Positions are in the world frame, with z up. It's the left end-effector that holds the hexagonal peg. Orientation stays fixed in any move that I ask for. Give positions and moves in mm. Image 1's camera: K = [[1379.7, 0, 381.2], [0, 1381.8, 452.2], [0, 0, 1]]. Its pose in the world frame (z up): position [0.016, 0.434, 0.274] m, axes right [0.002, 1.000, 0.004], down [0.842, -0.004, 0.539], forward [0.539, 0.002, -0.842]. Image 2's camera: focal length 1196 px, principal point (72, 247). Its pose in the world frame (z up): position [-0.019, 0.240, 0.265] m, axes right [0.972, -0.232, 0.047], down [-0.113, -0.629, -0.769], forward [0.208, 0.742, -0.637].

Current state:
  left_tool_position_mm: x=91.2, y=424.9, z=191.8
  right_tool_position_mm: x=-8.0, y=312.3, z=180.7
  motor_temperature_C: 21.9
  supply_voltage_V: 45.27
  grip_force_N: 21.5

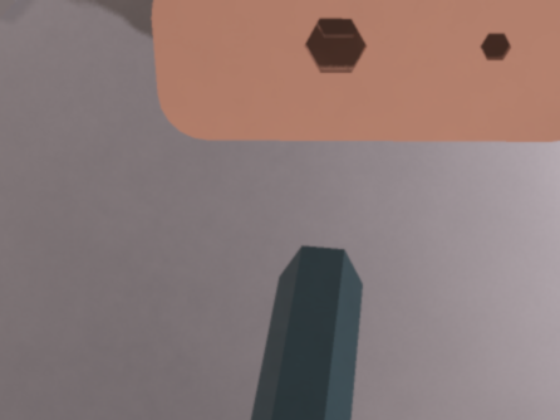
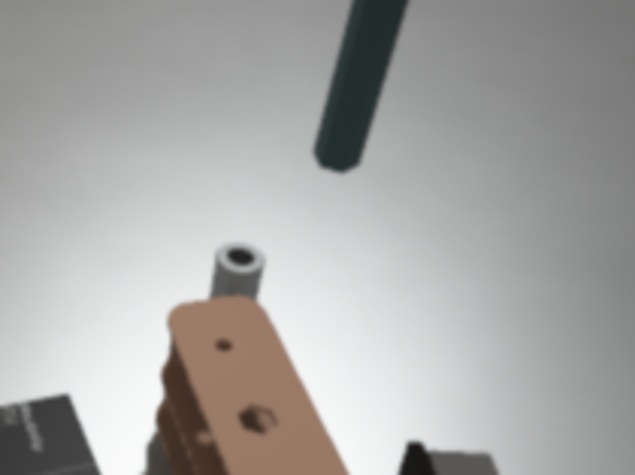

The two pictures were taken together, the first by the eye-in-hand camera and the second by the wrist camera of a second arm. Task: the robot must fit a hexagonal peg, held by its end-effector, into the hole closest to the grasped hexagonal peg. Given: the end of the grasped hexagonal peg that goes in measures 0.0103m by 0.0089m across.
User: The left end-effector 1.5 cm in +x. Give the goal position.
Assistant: x=106.2, y=424.9, z=191.8
